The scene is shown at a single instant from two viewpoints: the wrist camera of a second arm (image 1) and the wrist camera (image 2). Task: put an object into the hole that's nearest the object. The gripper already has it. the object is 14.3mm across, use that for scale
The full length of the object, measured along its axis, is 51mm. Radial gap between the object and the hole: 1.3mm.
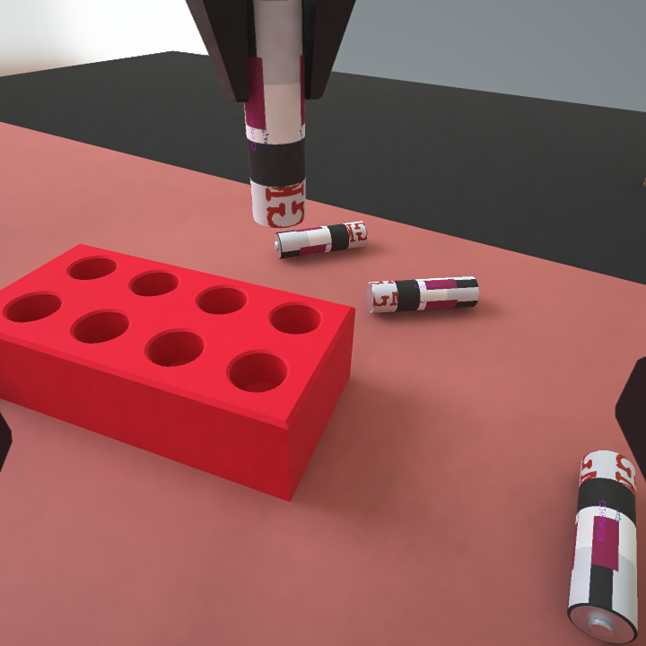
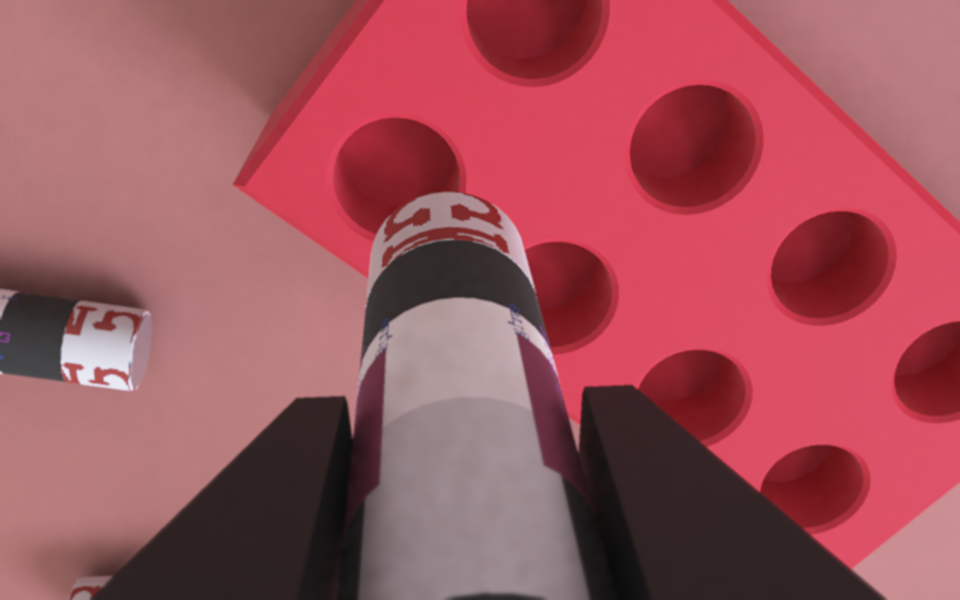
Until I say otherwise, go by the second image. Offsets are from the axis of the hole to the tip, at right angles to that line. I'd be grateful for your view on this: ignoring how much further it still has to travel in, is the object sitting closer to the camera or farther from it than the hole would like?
closer
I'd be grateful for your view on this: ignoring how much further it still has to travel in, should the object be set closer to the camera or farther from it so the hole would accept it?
farther
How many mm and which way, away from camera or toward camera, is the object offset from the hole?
6.1 mm toward the camera.
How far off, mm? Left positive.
-5.8 mm
